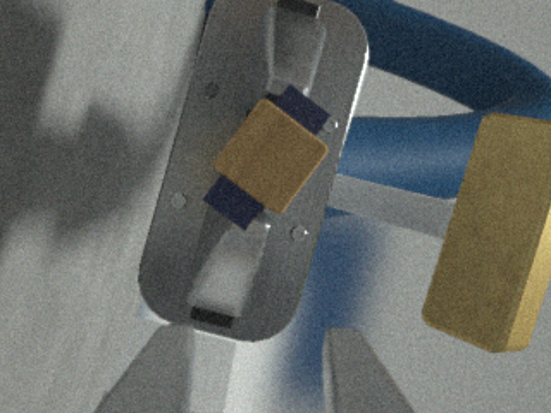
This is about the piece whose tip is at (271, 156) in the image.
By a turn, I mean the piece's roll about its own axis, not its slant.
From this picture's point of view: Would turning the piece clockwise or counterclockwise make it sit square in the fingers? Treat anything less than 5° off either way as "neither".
counterclockwise
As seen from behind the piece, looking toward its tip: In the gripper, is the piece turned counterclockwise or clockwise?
counterclockwise
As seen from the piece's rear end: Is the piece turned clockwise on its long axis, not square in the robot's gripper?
no
